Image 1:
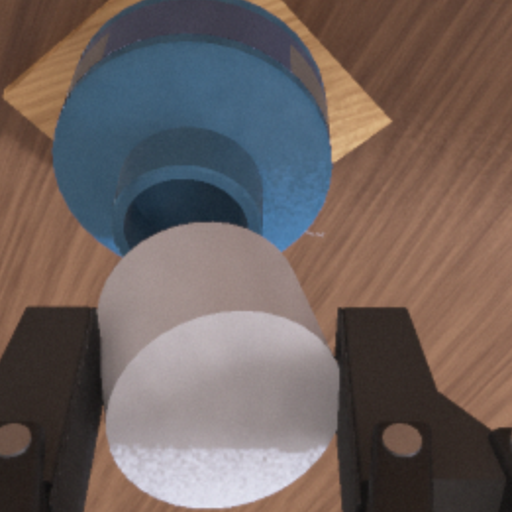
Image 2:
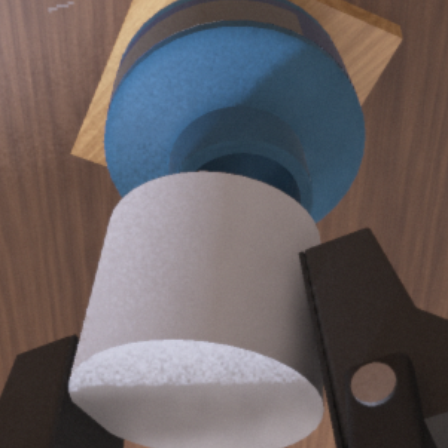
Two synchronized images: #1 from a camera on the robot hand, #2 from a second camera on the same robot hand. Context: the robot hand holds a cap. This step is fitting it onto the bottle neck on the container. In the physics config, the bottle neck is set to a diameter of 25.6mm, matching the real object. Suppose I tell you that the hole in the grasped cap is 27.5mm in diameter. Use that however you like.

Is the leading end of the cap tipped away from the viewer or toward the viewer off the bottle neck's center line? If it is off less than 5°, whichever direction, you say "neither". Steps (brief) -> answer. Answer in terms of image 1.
Leading end at (200, 312)
20 mm back along its center line: (220, 388)
If it were straight, that would be at (192, 409)
The difference has a component of 19.3 px toward the viewer
At about 4.91 px/mm, that's 19.3 / 4.91 = 3.9 mm
Its back end leans asin(3.9 / 20) = 11° that way, so its leading end points away from the viewer
Final answer: Away
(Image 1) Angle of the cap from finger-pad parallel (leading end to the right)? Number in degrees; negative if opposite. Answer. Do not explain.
-12
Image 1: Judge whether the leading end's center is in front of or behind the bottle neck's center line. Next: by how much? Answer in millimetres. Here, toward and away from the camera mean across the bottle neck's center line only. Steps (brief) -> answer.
Image 1: leading end at (200, 312), bottle neck at (186, 230)
Image 2: leading end at (214, 241), bottle neck at (240, 204)
Let g be the gap along the axis, d the offset away from image 1's camera, and s the offset to the right in image 1
s ≈ 3.6 mm
In image 1 it looks 12.7 mm out along the axis: 0.61 g + 0.79 d - 0.01 s = 12.7
In image 2 it looks 5.4 mm out along the axis: 0.59 g - 0.79 d + 0.18 s = 5.4
Solving: g = 14.6 mm, d = 4.9 mm
Final answer: Behind, 4.9 mm
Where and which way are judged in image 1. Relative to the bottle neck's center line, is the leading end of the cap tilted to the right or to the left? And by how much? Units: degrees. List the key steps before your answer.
Leading end at (200, 312)
20 mm back along its center line: (220, 388)
If it were straight, that would be at (192, 409)
The difference has a component of 26.0 px to the right
At about 7.1 px/mm, that's 26.0 / 7.1 = 3.7 mm
Its back end leans asin(3.7 / 20) = 11° that way, so its leading end points to the left
Final answer: Left, 11°
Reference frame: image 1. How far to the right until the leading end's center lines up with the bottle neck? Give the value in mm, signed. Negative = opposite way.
-3.6
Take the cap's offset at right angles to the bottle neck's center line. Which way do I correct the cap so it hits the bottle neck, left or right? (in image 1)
left
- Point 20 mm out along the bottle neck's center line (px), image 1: (177, 311)
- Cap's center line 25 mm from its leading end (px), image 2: (196, 398)
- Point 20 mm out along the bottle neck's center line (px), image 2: (248, 282)
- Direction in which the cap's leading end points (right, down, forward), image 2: [0.07, -0.69, 0.72]
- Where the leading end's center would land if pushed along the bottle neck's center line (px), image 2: (212, 187)
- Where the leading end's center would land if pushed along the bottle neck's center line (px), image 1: (205, 255)
